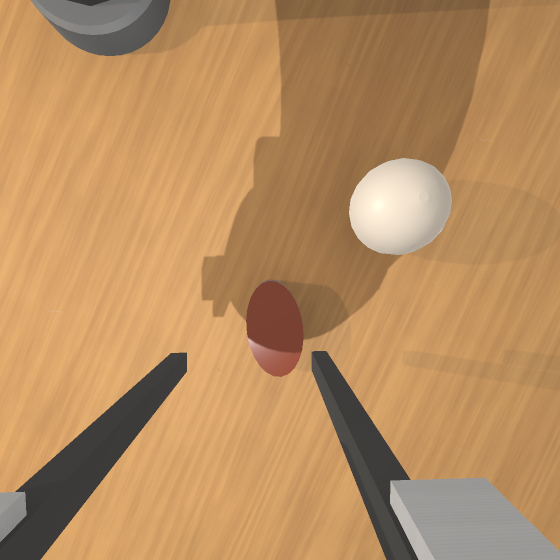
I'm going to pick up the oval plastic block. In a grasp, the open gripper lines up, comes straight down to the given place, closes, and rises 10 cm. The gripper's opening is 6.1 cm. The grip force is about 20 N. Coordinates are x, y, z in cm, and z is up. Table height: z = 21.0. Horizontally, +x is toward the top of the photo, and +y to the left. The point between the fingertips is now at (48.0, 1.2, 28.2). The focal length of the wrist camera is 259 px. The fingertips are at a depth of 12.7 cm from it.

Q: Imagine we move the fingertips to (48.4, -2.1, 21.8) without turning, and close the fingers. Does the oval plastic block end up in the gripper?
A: No

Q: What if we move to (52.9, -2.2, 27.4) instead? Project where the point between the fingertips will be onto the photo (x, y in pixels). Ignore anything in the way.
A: (315, 261)

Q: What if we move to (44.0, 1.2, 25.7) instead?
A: (253, 410)

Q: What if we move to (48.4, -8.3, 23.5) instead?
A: (394, 327)
